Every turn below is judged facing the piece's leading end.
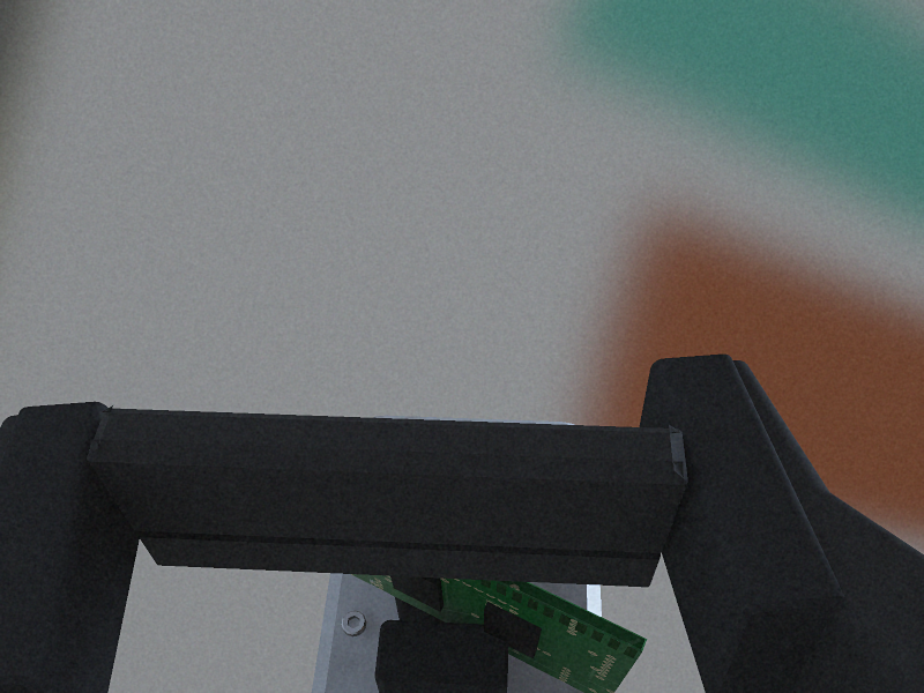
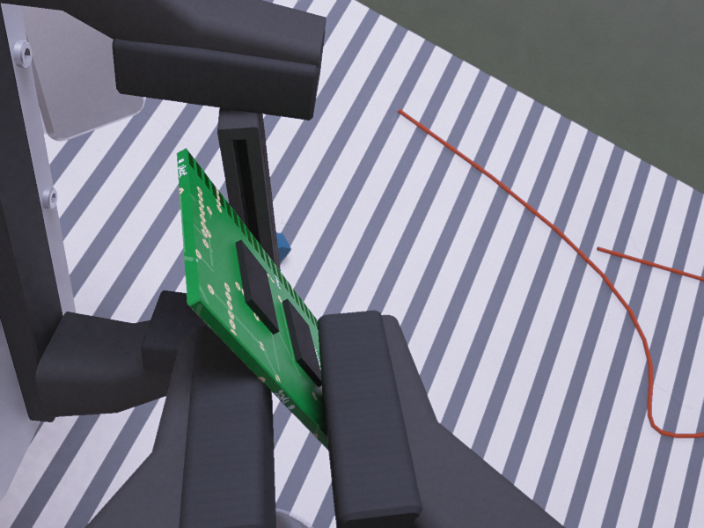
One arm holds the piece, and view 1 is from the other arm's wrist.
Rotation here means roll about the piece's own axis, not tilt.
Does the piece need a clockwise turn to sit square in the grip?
No
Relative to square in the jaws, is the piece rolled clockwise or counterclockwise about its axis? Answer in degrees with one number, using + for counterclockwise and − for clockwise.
-23
